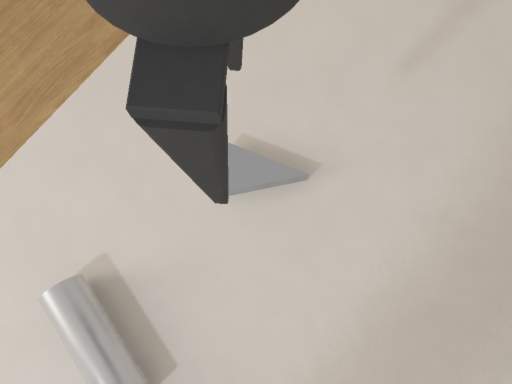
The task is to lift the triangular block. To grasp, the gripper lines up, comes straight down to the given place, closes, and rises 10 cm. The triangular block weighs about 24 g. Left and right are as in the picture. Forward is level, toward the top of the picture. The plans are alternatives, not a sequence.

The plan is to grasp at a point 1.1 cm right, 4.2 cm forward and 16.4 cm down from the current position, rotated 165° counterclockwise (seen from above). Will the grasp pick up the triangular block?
No

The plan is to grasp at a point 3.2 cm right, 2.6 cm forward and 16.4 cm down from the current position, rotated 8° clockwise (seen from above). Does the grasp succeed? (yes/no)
yes

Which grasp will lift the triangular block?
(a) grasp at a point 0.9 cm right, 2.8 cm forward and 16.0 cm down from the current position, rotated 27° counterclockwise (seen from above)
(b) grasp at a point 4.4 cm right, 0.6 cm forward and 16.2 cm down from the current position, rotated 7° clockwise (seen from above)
(b)

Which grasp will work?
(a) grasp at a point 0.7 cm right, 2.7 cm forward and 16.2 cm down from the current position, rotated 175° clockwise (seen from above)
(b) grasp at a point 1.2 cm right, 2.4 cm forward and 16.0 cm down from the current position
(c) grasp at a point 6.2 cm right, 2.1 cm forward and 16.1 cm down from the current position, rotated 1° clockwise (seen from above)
(a)

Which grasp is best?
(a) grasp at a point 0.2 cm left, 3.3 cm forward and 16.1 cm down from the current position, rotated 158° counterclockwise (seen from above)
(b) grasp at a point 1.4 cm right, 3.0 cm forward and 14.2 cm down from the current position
(a)

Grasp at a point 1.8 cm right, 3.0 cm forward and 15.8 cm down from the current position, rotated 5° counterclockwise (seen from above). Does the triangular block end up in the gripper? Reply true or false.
false

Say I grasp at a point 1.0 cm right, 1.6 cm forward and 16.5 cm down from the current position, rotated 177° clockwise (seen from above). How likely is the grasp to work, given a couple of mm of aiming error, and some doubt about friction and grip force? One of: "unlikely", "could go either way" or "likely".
likely
